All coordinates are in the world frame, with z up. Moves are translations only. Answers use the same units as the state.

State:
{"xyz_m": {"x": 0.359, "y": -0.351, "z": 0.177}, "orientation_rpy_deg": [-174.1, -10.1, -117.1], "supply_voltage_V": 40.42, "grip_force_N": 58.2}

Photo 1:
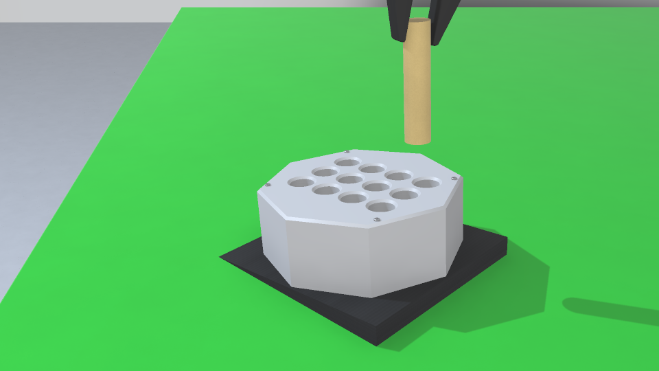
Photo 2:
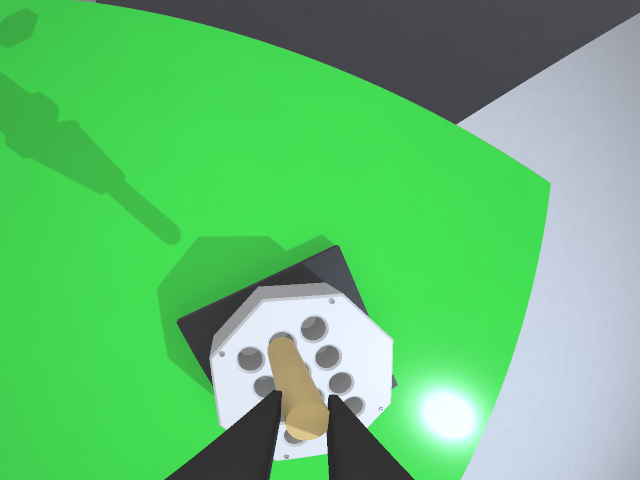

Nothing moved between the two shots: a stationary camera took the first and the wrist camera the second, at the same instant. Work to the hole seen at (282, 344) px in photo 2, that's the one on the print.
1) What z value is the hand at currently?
0.177
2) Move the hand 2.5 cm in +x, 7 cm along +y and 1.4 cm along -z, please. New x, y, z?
{"x": 0.384, "y": -0.281, "z": 0.163}
